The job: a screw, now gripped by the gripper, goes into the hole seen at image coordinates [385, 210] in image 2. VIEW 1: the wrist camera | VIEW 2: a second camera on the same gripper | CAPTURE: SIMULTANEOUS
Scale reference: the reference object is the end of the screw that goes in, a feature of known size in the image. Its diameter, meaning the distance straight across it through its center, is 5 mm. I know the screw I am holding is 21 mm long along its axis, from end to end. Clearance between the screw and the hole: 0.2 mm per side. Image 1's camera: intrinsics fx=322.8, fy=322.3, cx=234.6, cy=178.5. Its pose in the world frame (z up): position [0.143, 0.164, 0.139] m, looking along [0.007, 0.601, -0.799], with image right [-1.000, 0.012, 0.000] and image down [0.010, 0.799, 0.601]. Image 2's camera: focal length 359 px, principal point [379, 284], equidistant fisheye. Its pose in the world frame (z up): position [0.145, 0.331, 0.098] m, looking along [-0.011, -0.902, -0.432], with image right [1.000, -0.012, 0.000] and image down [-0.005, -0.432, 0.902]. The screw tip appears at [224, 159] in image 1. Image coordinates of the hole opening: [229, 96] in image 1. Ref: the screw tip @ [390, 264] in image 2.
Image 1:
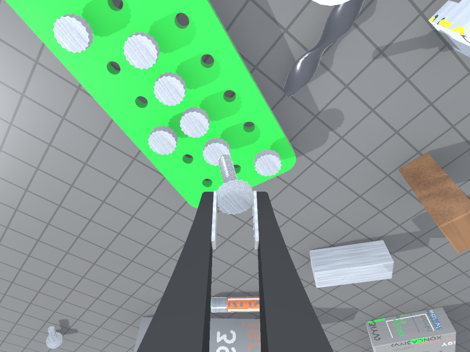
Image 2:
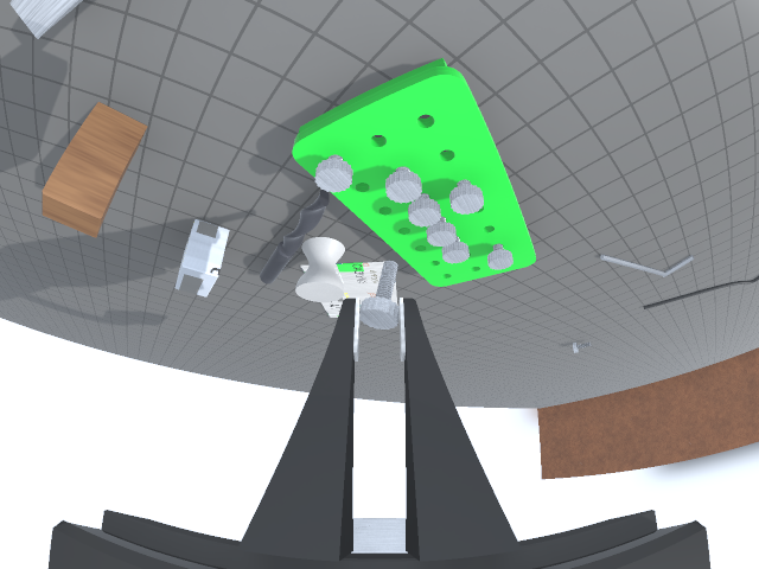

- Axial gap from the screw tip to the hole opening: 30.5 mm
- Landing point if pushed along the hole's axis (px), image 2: [389, 193]
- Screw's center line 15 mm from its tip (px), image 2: [382, 303]
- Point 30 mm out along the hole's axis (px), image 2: [386, 278]

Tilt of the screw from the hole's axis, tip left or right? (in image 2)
Right

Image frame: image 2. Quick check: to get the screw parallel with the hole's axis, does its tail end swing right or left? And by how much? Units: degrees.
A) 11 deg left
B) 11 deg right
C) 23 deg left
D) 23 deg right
B

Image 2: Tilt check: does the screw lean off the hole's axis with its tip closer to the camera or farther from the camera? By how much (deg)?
9 deg farther

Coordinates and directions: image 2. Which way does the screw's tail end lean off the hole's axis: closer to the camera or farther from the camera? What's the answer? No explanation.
Closer
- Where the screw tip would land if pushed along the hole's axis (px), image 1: [226, 120]
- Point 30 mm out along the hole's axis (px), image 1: [228, 131]

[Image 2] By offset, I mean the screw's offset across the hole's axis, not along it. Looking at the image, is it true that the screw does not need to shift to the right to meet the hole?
Yes
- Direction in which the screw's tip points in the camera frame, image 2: [0.20, -0.81, 0.55]

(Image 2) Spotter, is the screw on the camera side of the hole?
Yes
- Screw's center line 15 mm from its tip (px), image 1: [232, 189]

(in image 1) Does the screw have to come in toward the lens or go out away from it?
in

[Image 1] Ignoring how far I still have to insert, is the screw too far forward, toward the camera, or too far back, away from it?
It's too far back.
